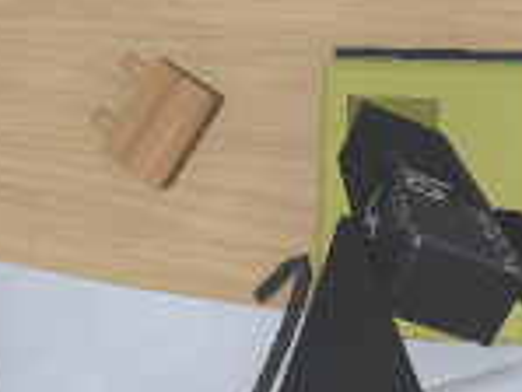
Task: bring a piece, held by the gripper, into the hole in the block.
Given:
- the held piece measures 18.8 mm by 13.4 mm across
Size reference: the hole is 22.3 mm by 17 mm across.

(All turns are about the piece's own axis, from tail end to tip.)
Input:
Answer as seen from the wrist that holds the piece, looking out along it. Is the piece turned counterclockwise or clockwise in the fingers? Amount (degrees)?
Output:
Clockwise, 23 degrees
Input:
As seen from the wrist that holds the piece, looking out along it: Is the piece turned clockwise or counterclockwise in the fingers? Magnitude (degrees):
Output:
Clockwise, 23 degrees
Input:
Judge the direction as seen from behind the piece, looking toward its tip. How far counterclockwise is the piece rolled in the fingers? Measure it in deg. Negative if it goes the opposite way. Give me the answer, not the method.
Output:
-23
